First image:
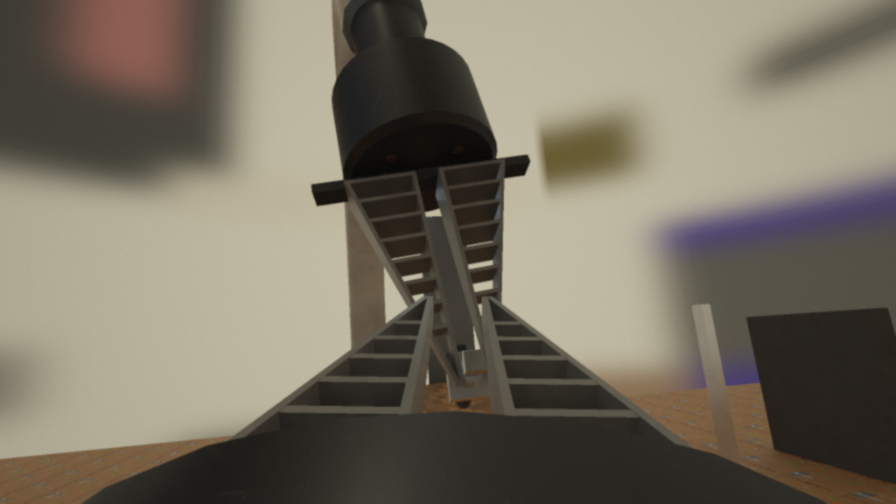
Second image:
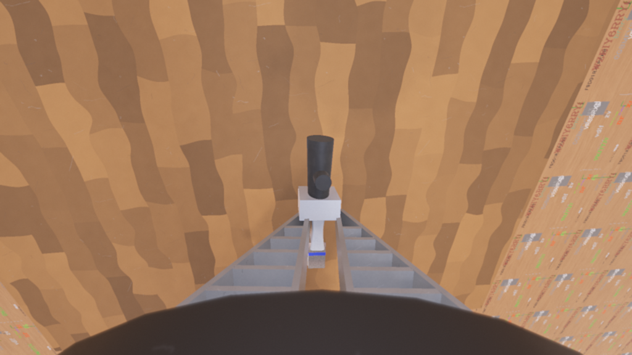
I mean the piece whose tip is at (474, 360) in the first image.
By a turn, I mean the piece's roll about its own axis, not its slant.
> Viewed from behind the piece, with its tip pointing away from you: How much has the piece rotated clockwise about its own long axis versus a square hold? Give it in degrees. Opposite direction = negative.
-7
